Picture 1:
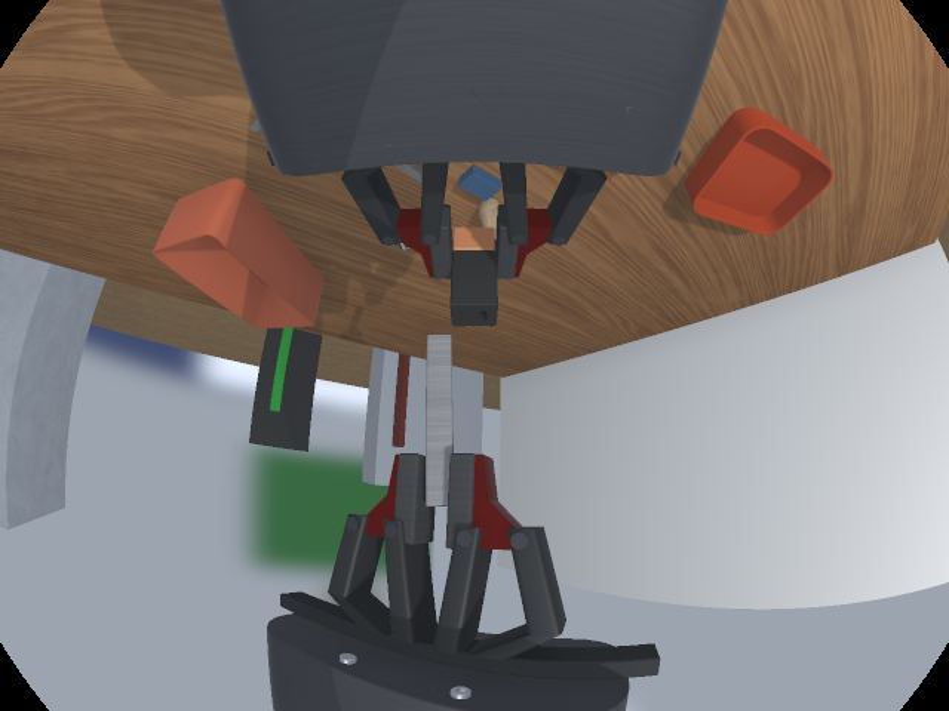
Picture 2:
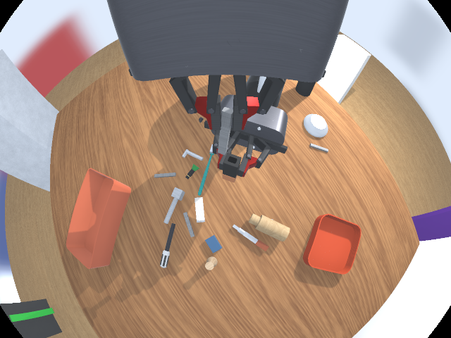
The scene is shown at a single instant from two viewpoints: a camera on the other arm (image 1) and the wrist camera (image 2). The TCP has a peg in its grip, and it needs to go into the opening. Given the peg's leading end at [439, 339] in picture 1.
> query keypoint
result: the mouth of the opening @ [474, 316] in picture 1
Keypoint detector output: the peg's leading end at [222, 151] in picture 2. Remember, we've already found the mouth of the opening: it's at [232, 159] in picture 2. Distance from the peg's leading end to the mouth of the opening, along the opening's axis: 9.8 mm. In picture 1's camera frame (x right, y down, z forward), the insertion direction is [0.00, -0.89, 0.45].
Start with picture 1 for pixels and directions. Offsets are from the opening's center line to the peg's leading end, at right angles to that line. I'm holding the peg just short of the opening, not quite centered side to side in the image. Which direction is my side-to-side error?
Leftward.
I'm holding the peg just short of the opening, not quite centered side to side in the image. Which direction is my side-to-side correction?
Rightward.
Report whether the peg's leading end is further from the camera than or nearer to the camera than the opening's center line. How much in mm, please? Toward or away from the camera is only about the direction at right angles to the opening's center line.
Further, 1.1 mm
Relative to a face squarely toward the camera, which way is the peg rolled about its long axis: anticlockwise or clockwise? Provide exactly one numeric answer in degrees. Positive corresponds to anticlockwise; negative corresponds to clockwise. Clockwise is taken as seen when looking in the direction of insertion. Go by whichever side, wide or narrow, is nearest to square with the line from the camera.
4
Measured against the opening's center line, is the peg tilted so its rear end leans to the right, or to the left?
Right
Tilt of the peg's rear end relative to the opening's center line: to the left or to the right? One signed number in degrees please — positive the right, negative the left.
2
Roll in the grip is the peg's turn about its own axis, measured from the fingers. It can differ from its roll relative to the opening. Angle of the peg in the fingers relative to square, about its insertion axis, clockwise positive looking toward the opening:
+21°
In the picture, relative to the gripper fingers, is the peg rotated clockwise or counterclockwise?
It's rotated clockwise.
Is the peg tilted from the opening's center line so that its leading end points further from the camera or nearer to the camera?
Further
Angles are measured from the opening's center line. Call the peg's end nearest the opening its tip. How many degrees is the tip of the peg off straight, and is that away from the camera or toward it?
2°, away from the camera
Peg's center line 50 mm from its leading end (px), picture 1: [440, 477]
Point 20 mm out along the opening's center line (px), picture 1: [474, 363]
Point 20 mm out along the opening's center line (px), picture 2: [234, 149]
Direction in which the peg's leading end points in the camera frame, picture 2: [-0.10, 0.49, 0.86]
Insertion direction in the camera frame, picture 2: [-0.04, 0.48, 0.88]
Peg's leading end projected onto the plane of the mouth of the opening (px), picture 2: [221, 156]
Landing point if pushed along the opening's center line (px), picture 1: [440, 316]
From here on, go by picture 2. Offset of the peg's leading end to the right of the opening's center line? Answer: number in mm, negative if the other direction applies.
-12.3
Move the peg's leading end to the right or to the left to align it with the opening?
Right
